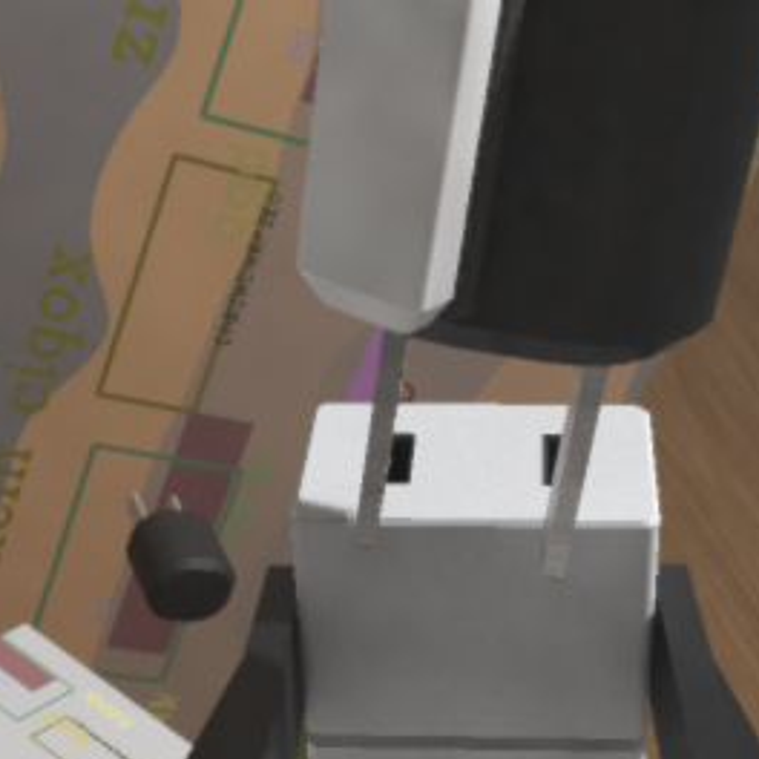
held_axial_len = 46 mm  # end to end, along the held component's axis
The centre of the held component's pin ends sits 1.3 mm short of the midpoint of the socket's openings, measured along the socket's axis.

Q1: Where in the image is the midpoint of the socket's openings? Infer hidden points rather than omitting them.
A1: (477, 458)
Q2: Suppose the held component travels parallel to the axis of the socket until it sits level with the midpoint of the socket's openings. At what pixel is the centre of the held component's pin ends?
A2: (460, 560)
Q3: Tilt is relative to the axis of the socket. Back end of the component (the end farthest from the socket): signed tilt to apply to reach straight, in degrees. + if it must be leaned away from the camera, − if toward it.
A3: -2°
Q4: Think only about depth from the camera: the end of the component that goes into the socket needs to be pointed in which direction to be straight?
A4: Away from the camera
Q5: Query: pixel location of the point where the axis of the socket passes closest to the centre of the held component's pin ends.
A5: (477, 442)
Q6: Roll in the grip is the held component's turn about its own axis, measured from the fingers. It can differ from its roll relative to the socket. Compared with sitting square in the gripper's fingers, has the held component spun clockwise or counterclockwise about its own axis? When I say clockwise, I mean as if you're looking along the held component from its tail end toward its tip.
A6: Counterclockwise
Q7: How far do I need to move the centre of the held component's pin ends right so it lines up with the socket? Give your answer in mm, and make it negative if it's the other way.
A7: 1.3
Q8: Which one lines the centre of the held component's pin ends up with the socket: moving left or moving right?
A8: Right
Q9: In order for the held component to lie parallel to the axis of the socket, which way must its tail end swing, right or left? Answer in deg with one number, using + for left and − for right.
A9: 9
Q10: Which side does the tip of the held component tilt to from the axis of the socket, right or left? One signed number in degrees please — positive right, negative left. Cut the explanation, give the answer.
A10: -9
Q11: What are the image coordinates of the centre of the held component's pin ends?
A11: (459, 543)
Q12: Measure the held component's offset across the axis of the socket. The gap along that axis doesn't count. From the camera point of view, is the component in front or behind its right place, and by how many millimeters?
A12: In front, 14.4 mm
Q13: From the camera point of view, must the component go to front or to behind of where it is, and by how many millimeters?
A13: To behind, 14.4 mm
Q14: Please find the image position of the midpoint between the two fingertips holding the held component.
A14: (518, 240)
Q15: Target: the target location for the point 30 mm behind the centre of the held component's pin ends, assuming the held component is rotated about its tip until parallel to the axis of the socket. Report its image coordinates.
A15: (454, 106)
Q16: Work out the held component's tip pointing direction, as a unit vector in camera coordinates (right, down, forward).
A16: [-0.16, 0.83, 0.54]
